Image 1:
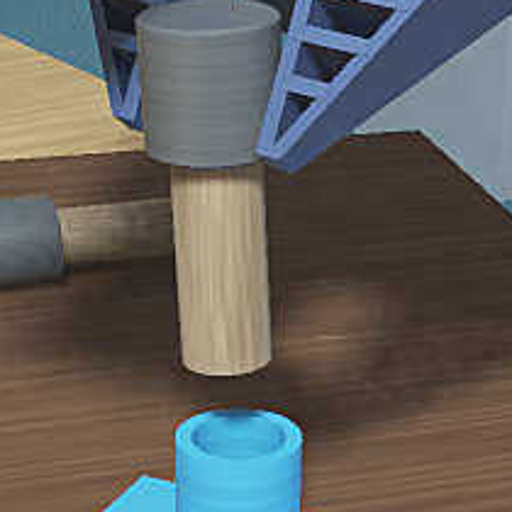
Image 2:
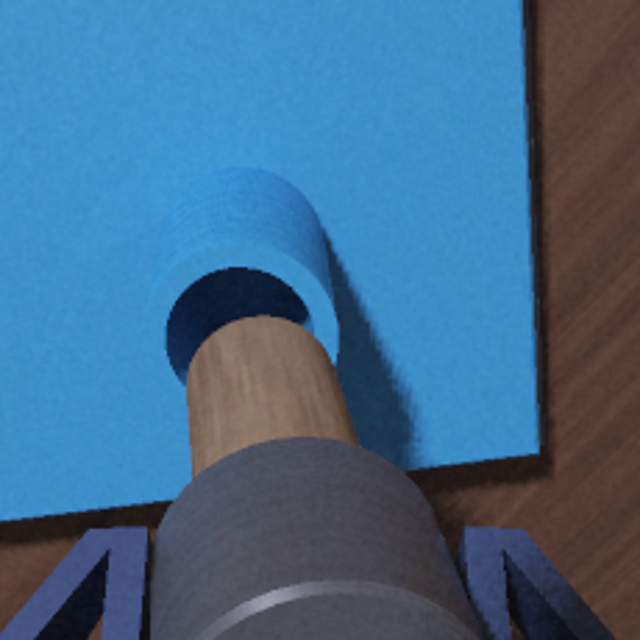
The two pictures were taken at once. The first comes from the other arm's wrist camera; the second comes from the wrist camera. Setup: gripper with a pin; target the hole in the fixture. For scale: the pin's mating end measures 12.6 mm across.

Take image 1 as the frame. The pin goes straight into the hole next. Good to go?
Not yet. Tilt the pin's back end 3° right and 2° closer to the camera, pivoting on its tip. Move the pin 1.7 mm right and 0.8 mm closer to the camera. Then push it straight in.

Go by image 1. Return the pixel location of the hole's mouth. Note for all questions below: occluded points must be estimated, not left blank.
(238, 436)

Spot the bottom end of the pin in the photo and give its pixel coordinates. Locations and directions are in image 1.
(227, 357)

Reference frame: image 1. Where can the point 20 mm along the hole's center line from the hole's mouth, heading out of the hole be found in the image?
(240, 308)

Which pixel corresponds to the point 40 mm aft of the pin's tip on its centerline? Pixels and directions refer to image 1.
(211, 79)

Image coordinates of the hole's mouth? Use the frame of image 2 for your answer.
(240, 340)

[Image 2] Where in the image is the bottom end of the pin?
(261, 388)

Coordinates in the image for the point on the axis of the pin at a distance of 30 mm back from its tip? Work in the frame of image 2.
(296, 565)

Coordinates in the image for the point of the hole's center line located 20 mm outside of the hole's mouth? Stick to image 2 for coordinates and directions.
(238, 430)

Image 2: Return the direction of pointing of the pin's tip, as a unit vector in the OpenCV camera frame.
[-0.10, -0.52, 0.85]

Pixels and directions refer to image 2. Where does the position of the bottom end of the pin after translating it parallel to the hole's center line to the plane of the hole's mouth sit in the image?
(260, 338)

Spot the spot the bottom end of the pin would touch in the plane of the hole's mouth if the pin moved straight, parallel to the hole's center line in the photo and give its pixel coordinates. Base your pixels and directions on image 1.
(227, 434)
